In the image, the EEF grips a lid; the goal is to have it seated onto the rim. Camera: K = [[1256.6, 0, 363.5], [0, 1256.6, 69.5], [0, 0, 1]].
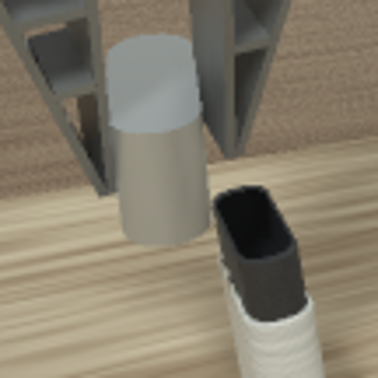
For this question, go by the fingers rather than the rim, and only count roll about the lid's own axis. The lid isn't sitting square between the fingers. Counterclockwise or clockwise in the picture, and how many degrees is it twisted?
Clockwise, 16°
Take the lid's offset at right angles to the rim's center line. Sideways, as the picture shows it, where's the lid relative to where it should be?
Too far left
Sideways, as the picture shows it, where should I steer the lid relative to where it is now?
Further right
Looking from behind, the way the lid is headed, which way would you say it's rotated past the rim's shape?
Clockwise.
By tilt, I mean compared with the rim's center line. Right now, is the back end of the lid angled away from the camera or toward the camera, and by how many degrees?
Toward the camera, 7 degrees
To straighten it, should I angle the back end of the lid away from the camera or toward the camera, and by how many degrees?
Away from the camera, 7 degrees
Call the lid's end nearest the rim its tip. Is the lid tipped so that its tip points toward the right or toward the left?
Its tip points toward the left.
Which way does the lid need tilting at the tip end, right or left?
Right
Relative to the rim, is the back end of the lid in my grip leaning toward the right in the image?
Yes
